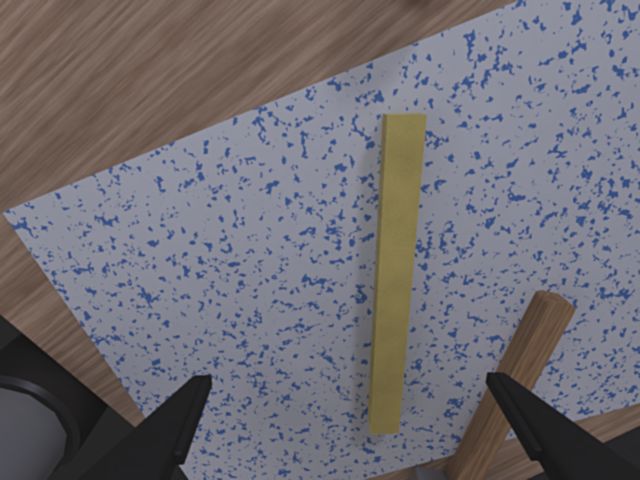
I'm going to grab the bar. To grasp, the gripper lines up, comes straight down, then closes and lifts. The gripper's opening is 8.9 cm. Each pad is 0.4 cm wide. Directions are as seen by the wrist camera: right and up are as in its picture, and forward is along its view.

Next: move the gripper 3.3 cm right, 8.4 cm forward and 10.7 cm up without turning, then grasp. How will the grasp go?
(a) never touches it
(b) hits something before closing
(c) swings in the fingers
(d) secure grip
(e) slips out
d
